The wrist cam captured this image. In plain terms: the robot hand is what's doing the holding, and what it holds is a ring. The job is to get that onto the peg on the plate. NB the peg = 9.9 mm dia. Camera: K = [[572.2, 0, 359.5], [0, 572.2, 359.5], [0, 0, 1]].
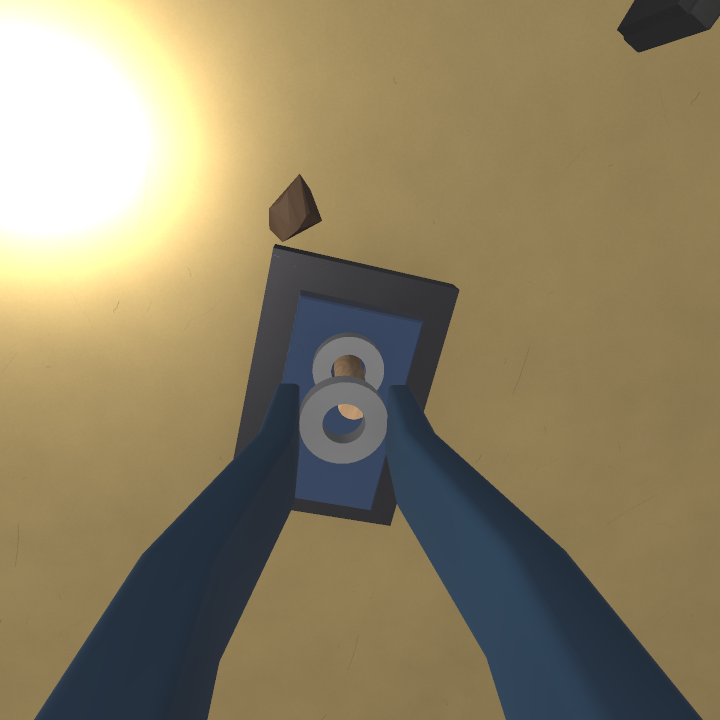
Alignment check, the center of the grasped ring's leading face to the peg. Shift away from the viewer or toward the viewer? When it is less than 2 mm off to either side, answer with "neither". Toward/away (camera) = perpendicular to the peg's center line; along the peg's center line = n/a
neither

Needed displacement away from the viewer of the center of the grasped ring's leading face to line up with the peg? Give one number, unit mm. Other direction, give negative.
0
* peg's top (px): (354, 404)
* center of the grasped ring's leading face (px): (342, 415)
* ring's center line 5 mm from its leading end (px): (343, 423)
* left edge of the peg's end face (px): (338, 406)
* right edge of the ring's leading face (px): (384, 408)
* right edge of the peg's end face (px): (370, 401)
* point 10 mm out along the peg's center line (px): (356, 418)
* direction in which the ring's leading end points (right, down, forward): [-0.11, -0.32, 0.94]
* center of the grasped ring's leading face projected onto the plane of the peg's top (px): (341, 407)
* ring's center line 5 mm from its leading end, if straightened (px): (343, 423)
